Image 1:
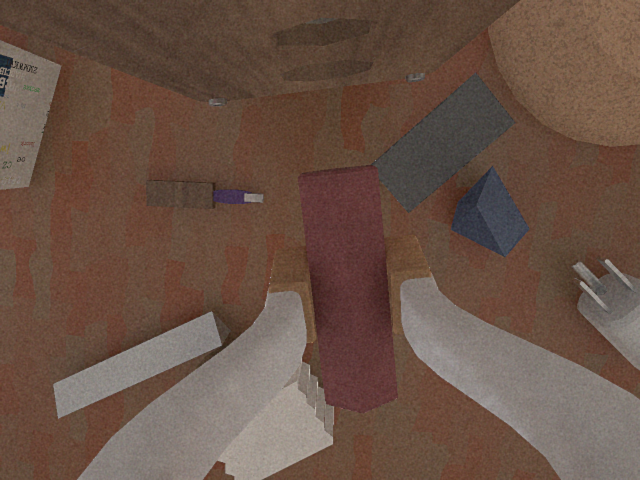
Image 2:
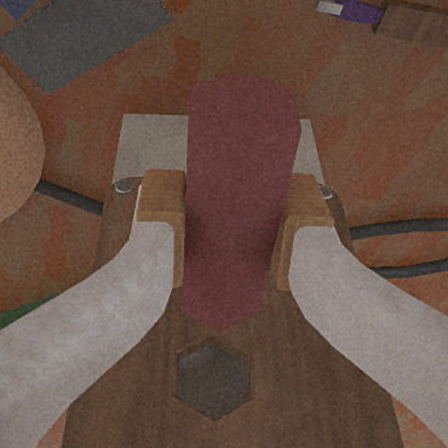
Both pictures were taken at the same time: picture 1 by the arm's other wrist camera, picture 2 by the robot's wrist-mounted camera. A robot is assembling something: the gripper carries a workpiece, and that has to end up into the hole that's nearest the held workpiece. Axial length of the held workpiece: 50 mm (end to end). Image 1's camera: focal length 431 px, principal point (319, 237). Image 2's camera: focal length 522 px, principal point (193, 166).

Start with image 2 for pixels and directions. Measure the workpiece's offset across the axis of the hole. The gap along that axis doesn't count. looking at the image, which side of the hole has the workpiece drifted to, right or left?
left
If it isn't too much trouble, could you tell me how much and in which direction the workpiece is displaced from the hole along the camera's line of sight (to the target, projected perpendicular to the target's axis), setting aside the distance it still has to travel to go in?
6.4 mm away from the camera
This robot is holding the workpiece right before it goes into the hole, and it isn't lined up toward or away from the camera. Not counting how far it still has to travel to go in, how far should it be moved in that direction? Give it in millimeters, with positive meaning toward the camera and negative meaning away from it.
+6.4 mm
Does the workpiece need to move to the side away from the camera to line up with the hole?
No
